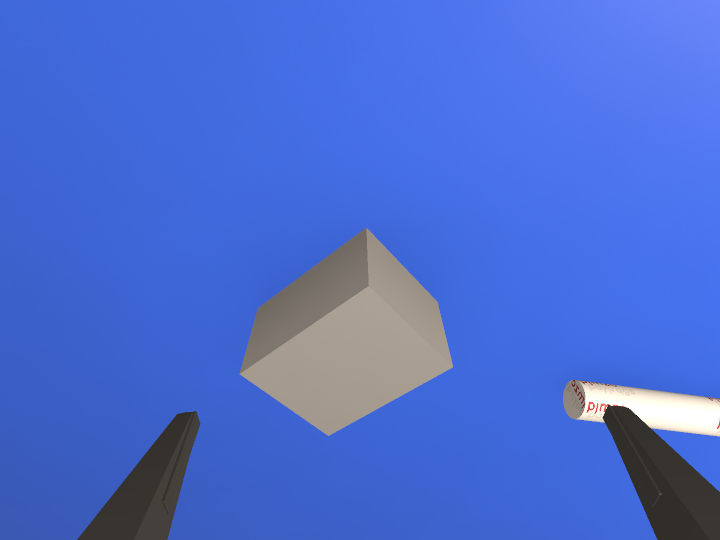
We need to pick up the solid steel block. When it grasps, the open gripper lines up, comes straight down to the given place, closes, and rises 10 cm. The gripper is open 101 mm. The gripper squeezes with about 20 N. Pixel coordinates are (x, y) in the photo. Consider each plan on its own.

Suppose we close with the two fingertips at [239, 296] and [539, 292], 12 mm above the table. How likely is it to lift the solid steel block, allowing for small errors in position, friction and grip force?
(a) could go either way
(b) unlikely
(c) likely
b

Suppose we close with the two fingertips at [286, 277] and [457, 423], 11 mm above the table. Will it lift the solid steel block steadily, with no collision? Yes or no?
Yes

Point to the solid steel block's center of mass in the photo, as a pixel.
[346, 334]
